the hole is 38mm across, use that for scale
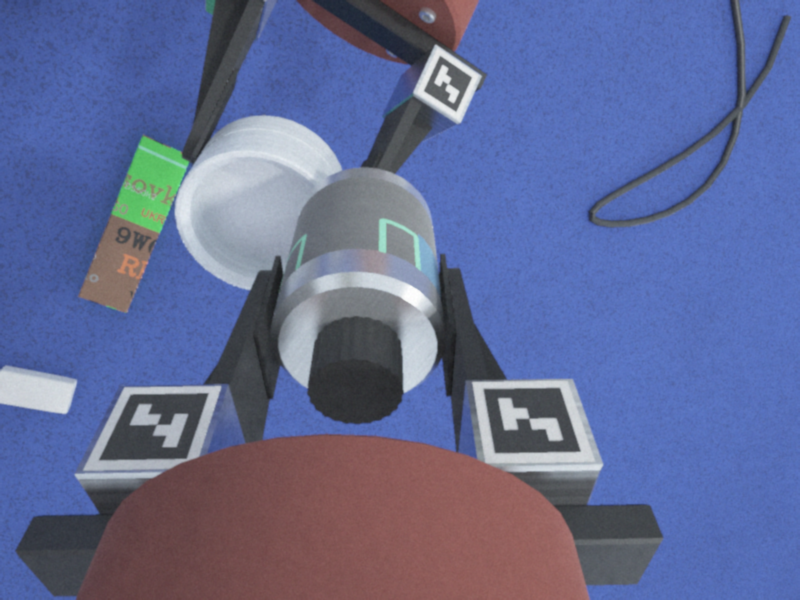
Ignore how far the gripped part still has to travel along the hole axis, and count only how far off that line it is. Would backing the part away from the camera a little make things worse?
No

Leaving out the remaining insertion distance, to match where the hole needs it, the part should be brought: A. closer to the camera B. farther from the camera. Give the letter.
B

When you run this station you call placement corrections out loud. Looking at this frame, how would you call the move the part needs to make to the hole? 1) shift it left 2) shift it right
1

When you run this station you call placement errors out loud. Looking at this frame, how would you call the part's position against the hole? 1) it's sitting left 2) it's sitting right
2
